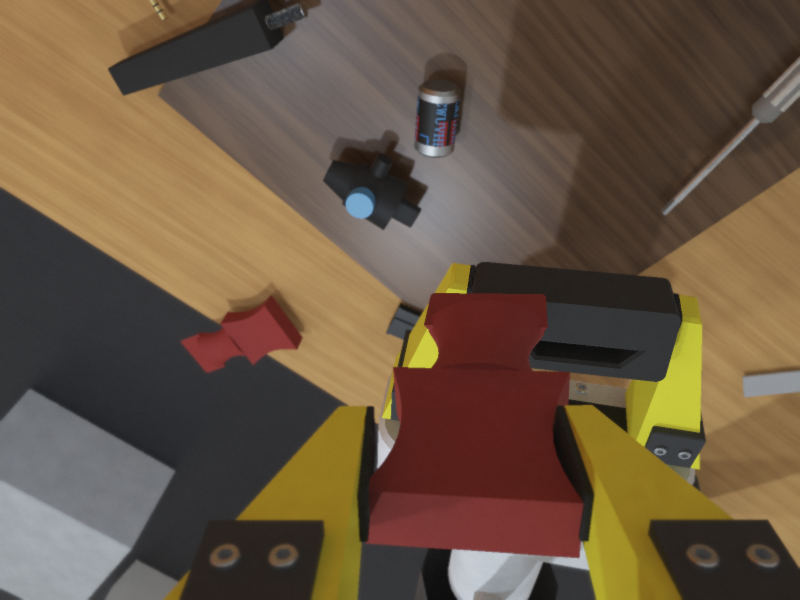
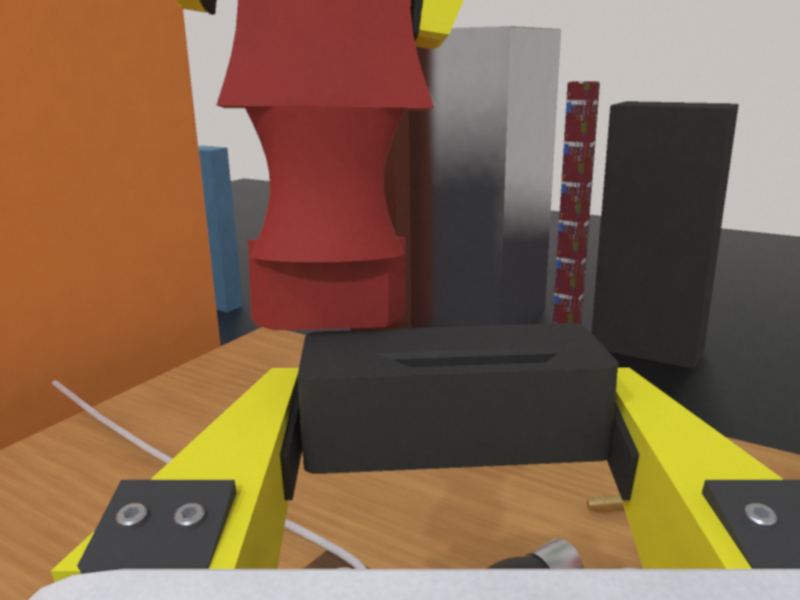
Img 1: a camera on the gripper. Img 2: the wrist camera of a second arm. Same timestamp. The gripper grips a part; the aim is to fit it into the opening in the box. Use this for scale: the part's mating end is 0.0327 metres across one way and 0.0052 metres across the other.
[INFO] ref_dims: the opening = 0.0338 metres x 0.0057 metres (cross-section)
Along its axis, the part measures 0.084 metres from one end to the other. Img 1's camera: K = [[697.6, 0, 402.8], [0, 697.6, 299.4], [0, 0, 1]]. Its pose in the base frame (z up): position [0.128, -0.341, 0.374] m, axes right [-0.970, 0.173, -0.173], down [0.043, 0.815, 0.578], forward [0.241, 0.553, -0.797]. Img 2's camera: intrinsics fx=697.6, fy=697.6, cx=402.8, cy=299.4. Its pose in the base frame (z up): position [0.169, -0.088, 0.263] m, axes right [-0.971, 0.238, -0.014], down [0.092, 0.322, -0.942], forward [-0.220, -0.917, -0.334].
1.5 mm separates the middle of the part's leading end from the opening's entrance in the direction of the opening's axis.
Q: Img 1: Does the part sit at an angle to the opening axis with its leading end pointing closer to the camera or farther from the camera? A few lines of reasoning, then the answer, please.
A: Leading end at [487, 300]
50 mm back along its center line: [478, 408]
If it were straight, that would be at [472, 420]
The difference has a component of 11.1 px closer to the camera
At about 3.27 px/mm, that's 11.1 / 3.27 = 3.4 mm
Its rear end leans asin(3.4 / 50) = 4° that way, so its leading end points farther from the camera
So: farther
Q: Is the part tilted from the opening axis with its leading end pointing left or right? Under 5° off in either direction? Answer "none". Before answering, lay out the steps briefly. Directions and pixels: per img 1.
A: Leading end at [487, 300]
50 mm back along its center line: [478, 408]
If it were straight, that would be at [472, 420]
The difference has a component of 6.3 px right
At about 4.38 px/mm, that's 6.3 / 4.38 = 1.4 mm
Its rear end leans asin(1.4 / 50) = 2° that way, so its leading end points left
So: none
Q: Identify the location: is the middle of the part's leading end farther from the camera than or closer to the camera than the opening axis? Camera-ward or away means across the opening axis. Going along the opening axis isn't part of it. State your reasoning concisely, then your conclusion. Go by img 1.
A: Img 1: leading end at [487, 300], opening at [578, 354]
Img 2: leading end at [330, 325], opening at [475, 357]
Let g be the gap along the axis, d the offset away from img 1's camera, and s the offset to the right in img 1
s ≈ -26.7 mm
In img 1 it looks -16.4 mm out along the axis: 0.61 g + 0.79 d + 0.08 s = -16.4
In img 2 it looks 5.8 mm out along the axis: 0.93 g - 0.36 d + 0.1 s = 5.8
Solving: g = 1.6 mm, d = -19.3 mm
So: closer
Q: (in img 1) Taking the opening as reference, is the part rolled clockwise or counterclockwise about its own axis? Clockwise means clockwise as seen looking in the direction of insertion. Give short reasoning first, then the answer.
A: Across its leading end, its midline runs from [436, 300] to [539, 301]
Matched to the opening, that would run from [436, 296] to [539, 305]
So it's rolled about 5° counterclockwise
So: counterclockwise
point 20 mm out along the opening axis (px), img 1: [581, 398]
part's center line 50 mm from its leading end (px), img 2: [325, 77]
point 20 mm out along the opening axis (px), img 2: [477, 255]
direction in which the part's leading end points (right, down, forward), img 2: [-0.01, 0.97, 0.23]
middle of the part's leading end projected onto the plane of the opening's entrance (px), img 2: [330, 332]
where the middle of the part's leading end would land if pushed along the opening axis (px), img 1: [488, 298]
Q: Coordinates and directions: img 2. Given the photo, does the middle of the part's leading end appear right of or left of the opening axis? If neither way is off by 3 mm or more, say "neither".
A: left
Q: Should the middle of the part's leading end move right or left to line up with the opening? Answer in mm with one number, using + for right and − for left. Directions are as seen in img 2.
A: 29.1
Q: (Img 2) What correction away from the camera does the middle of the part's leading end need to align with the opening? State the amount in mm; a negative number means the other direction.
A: -15.3
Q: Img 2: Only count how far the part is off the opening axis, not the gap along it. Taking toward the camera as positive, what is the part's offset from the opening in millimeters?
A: -15.3 mm
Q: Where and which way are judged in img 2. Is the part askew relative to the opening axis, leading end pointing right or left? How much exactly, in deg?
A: left, 1°
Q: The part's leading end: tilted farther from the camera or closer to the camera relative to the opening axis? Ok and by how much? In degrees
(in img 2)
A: closer, 4°
